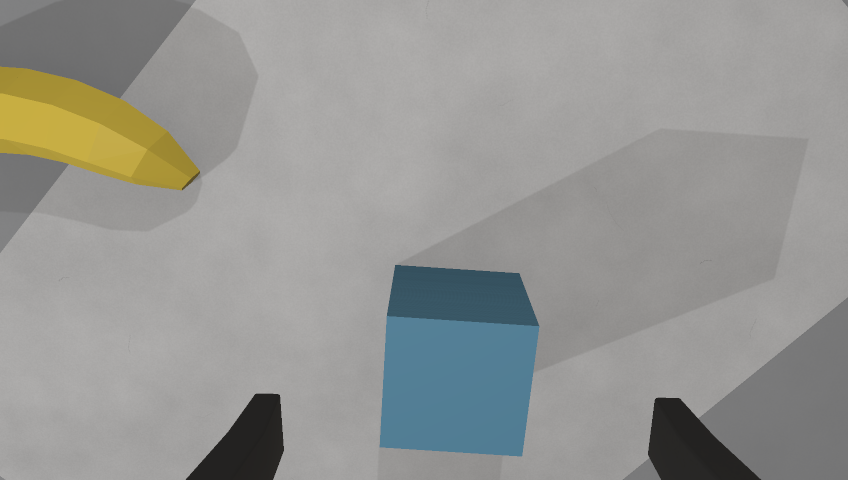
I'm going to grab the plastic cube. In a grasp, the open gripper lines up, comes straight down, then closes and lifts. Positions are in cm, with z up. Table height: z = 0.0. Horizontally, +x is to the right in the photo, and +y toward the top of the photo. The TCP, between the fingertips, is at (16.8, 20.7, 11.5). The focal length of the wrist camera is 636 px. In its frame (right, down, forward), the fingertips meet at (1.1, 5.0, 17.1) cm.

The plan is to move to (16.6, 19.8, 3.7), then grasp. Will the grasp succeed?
Yes.
